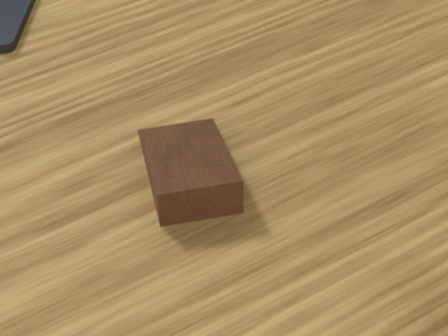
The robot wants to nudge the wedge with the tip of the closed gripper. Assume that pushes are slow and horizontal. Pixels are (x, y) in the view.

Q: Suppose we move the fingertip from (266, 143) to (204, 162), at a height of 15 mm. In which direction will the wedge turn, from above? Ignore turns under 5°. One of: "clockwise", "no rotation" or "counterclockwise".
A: no rotation
